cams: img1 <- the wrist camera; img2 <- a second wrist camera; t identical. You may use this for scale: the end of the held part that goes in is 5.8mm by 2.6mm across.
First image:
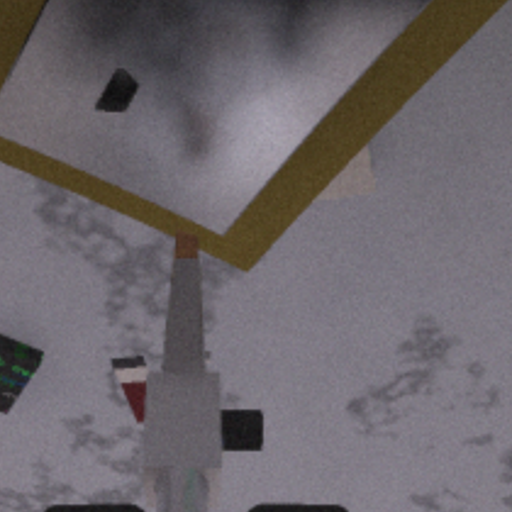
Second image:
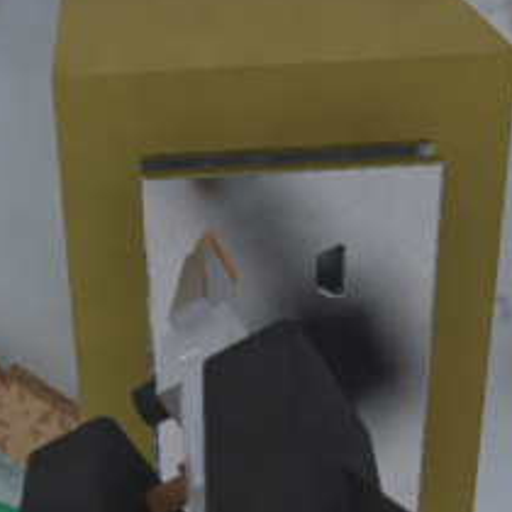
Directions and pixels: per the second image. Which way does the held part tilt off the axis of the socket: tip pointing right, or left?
right

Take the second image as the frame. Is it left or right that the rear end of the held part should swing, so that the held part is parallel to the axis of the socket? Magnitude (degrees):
right, 4°

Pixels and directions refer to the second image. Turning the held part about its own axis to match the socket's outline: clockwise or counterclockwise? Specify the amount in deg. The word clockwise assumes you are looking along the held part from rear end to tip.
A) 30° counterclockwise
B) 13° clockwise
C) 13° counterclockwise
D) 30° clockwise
D

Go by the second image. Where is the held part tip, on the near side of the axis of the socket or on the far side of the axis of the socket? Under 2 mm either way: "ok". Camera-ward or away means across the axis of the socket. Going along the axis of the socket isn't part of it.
near side

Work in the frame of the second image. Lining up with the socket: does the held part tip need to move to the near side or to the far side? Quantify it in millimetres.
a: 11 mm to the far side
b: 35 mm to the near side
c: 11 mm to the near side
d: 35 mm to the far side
a
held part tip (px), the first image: (187, 247)
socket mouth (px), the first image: (118, 94)
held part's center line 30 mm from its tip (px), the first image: (182, 468)
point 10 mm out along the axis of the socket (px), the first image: (104, 139)
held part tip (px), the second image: (212, 255)
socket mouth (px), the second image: (330, 271)
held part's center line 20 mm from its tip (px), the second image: (212, 341)
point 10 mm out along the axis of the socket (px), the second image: (344, 308)
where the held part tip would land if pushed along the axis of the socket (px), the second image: (205, 216)
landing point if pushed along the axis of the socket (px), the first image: (195, 190)

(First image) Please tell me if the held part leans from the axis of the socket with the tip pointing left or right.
left

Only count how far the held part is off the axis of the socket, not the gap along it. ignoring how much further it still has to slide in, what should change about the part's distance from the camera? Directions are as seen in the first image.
make it closer
